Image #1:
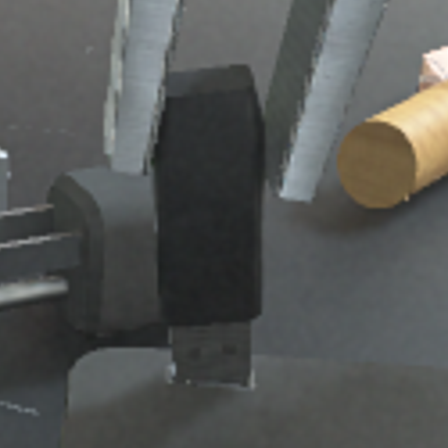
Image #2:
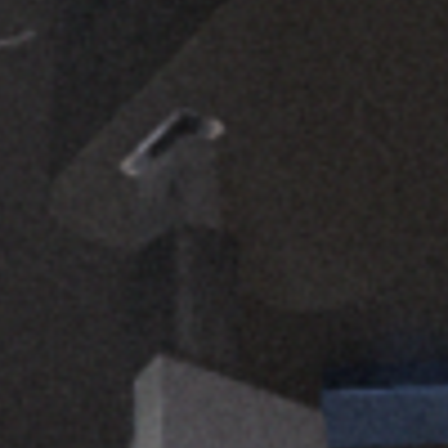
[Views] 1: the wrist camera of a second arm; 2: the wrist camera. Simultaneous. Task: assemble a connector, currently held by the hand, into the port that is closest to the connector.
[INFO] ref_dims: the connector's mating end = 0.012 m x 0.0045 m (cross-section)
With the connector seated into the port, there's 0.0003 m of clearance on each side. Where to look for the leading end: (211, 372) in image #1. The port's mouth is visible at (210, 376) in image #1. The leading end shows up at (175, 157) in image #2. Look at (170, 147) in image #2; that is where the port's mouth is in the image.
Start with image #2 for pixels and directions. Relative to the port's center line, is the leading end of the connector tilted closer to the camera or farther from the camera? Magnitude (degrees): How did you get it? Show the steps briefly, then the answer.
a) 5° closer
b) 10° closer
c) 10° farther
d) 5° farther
If it were straight, the connector would be seen about 52° from end-on
It's seen about 62° from end-on
Its tail end leans 62 - 52 = 10° farther from the camera, so its leading end points closer to the camera
Answer: b
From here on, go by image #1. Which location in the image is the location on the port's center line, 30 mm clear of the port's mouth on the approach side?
(236, 195)
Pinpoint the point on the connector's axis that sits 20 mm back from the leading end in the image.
(209, 262)
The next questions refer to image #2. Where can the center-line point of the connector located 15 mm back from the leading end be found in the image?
(178, 274)
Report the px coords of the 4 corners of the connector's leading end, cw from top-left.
(135, 174), (185, 131), (218, 140), (166, 181)
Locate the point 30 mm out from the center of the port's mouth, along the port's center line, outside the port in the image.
(173, 368)
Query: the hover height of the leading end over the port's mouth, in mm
1.2
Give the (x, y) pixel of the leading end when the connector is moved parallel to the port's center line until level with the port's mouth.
(175, 149)
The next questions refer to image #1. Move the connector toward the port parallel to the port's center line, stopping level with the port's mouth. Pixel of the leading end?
(210, 379)
